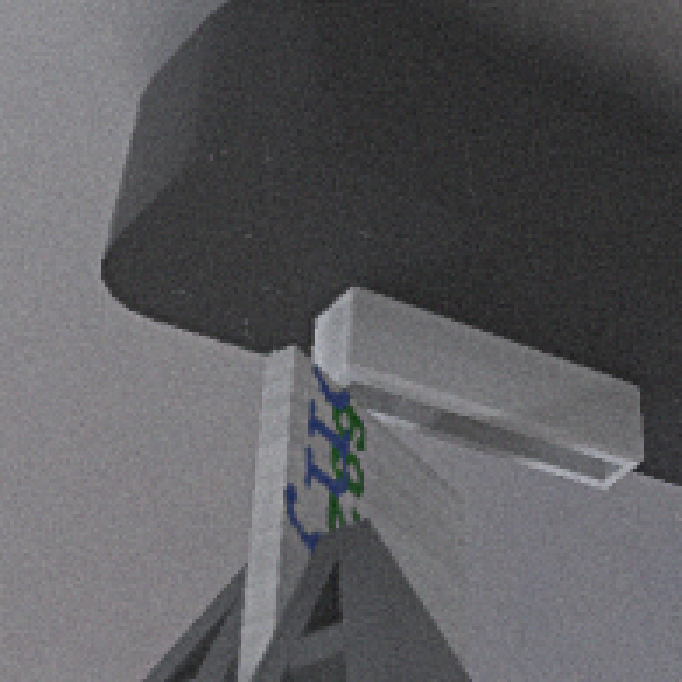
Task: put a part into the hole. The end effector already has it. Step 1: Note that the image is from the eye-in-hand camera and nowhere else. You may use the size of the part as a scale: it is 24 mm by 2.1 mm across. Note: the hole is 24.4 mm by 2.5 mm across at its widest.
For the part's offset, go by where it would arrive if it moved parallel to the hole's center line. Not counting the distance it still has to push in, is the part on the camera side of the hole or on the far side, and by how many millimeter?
On the camera side, 3.5 mm.
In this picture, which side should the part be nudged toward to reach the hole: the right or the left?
It should be nudged toward the right.
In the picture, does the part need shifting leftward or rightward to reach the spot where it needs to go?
It needs shifting rightward.
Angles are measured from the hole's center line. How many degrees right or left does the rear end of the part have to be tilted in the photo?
2° left.
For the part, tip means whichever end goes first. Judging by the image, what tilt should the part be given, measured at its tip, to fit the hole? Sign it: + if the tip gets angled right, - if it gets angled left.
2°
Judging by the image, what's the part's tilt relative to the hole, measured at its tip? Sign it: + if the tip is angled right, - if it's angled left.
-2°
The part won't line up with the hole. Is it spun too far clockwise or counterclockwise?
It's spun 27° too far clockwise.
